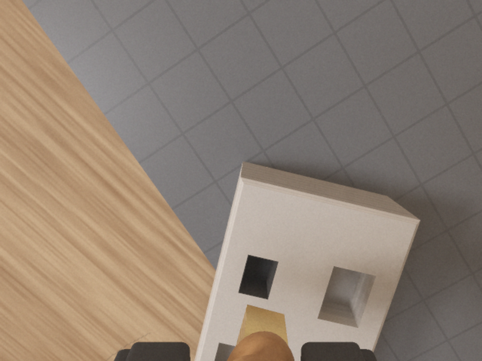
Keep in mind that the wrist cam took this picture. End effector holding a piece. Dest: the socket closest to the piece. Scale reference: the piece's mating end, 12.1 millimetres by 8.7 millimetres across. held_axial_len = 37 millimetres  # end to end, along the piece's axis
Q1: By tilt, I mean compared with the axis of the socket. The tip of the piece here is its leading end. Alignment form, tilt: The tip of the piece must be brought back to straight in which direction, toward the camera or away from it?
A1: The tip must be brought back 6° toward the camera.

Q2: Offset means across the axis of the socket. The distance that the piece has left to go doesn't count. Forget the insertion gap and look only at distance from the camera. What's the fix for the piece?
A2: Move it toward the camera.
